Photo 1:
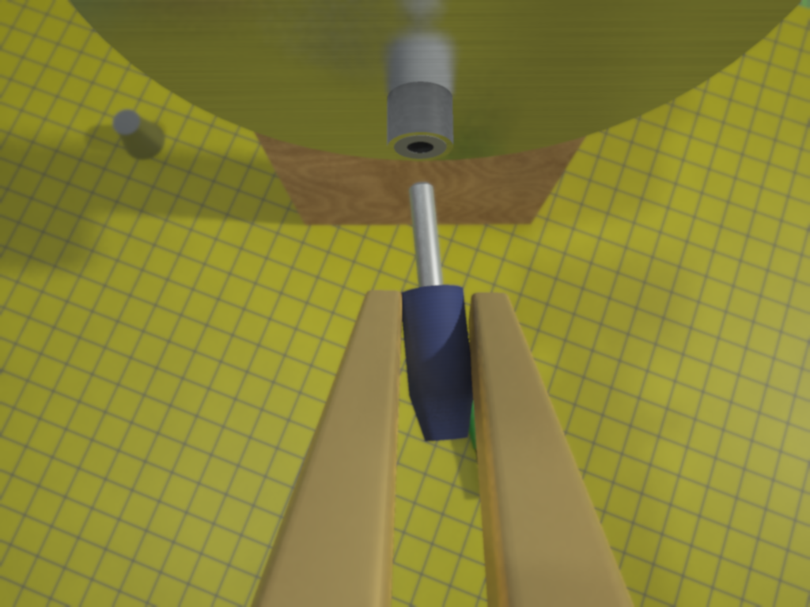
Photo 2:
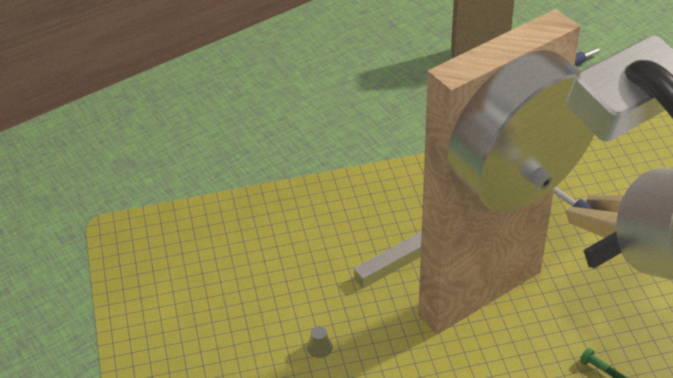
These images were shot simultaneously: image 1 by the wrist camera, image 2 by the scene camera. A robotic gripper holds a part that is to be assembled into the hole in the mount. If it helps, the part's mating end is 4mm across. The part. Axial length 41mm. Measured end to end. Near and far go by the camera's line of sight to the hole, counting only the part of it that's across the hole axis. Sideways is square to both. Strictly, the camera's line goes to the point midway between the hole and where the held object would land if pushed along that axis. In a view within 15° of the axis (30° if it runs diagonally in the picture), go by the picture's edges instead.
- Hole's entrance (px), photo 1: [420, 147]
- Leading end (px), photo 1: [420, 185]
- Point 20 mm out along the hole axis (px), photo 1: [421, 263]
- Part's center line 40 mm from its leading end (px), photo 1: [445, 433]
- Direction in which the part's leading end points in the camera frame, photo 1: [-0.09, -0.98, 0.19]
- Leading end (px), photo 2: [554, 189]
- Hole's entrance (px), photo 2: [546, 183]
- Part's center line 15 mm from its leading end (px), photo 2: [573, 203]
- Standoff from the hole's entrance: 6.7 mm
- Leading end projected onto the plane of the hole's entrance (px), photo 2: [546, 183]
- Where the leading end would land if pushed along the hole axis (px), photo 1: [420, 147]
